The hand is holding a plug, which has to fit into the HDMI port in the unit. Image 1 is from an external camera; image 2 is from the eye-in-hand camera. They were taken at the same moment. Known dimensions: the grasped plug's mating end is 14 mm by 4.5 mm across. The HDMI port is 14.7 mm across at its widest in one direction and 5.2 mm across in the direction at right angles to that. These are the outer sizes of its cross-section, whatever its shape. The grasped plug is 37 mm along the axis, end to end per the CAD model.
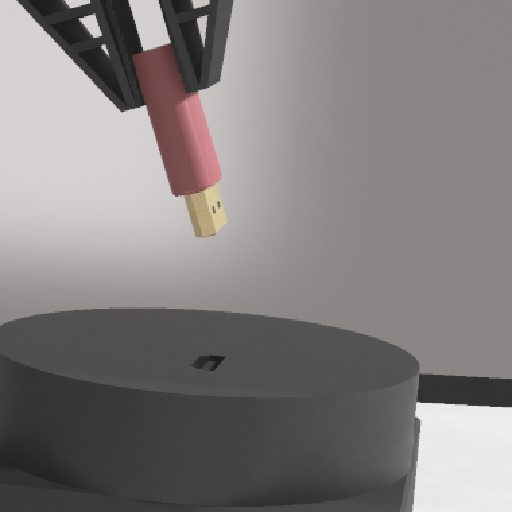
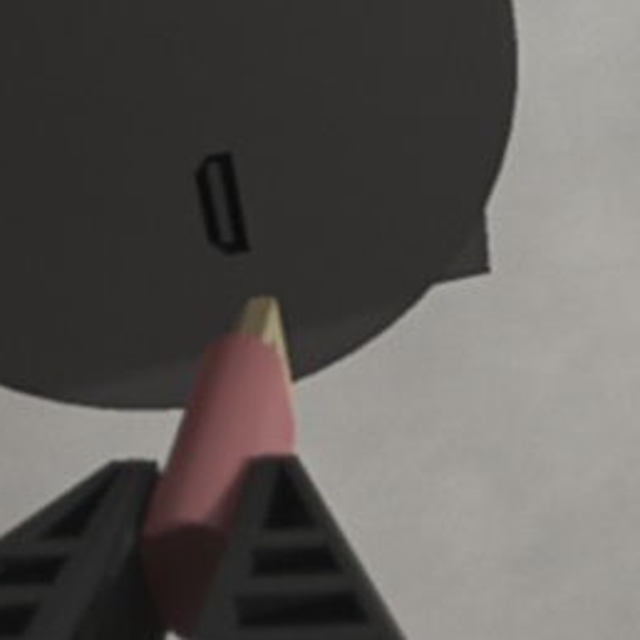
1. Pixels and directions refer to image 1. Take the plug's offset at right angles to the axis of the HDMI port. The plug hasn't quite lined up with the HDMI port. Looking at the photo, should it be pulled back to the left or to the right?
It should be pulled back to the right.
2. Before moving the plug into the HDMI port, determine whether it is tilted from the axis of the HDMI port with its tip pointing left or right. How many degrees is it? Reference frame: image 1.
Right, 20 deg
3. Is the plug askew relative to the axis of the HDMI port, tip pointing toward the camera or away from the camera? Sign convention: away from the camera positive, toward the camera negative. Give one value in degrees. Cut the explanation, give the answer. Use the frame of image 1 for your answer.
1
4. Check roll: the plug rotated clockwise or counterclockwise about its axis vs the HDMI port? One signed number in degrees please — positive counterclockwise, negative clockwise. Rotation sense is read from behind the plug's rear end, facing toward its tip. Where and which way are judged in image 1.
0
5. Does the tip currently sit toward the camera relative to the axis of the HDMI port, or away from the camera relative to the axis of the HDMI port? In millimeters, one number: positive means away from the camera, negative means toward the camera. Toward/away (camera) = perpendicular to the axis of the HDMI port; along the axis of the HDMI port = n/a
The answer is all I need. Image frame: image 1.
-6
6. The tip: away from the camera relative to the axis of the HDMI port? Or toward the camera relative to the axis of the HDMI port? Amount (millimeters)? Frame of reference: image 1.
Toward, 6 mm
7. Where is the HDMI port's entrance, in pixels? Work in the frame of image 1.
(207,362)
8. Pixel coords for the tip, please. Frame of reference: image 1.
(211,231)
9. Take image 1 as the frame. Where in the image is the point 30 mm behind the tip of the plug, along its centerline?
(167,82)
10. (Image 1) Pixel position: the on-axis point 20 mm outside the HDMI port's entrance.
(214,264)
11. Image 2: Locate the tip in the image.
(264,347)
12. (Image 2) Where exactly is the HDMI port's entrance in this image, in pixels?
(221,206)
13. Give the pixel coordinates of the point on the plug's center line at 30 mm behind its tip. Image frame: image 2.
(212,532)
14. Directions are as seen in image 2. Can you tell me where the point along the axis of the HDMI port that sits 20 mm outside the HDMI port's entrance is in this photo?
(245,271)
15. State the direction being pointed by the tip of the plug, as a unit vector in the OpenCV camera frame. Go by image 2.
[-0.03, -0.57, 0.82]
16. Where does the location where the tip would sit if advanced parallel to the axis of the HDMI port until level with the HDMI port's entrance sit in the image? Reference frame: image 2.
(229,248)
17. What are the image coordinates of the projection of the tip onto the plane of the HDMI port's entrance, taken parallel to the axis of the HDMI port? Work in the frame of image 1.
(202,368)
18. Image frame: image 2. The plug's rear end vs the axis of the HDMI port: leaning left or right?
Left
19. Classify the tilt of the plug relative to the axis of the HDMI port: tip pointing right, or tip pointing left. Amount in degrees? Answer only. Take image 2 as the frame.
Right, 20 deg
